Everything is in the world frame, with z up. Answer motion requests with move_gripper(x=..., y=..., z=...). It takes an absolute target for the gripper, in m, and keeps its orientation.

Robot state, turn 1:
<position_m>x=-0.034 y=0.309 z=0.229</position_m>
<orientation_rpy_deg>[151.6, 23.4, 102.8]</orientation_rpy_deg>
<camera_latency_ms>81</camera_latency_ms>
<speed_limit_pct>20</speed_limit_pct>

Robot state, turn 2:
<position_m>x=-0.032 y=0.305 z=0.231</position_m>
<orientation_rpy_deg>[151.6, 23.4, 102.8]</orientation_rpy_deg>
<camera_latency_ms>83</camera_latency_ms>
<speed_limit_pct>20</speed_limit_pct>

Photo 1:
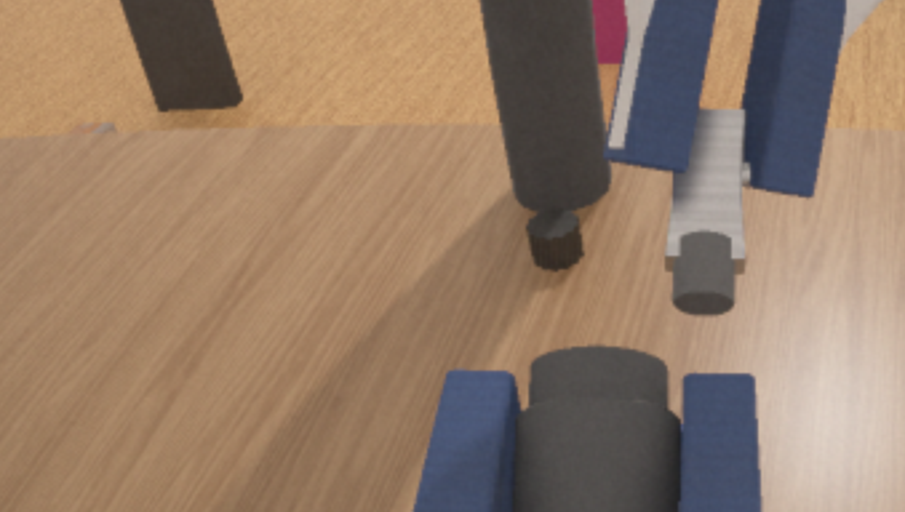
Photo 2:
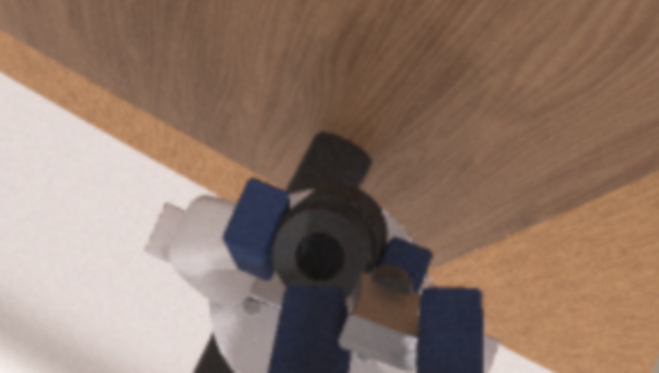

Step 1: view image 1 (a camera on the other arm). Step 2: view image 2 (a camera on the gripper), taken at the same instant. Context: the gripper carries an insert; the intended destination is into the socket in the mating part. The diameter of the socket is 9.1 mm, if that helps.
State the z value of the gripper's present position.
0.231
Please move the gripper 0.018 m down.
move_gripper(x=-0.032, y=0.305, z=0.213)
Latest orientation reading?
[151.6, 23.4, 102.8]
